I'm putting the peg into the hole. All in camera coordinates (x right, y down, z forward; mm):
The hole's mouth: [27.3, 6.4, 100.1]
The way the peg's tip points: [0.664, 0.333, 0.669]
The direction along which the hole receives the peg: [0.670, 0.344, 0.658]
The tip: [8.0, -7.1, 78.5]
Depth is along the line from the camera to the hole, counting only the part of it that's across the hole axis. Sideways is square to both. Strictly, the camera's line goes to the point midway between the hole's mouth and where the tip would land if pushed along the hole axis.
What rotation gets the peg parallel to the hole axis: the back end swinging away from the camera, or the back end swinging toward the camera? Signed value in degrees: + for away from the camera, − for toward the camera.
0.9

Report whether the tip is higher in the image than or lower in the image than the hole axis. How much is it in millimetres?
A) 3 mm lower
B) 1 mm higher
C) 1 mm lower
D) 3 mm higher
D

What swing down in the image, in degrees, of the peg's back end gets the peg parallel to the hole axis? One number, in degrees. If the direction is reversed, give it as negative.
-0.3

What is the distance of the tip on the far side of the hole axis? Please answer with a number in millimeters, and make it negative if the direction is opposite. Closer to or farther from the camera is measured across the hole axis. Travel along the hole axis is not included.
0
